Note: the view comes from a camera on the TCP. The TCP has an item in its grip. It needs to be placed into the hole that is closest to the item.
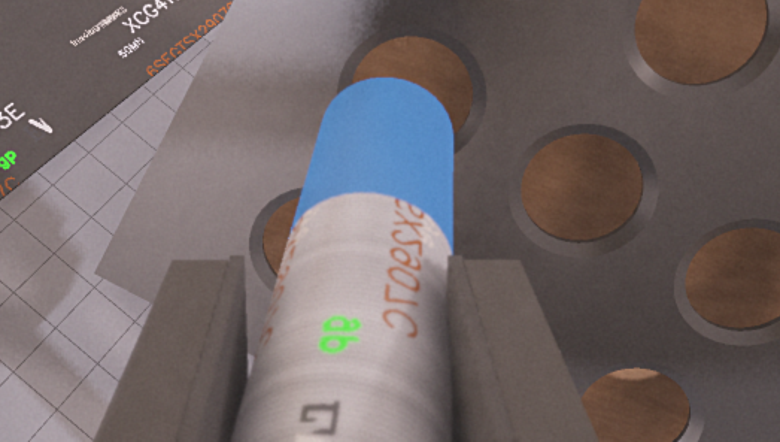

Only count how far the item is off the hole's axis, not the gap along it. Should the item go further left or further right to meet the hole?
right
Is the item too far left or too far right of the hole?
left
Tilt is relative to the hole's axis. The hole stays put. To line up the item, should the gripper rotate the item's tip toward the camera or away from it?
Rotate the tip 8° away from the camera.
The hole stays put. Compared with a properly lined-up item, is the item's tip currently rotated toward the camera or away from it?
The tip is rotated 8° toward the camera.
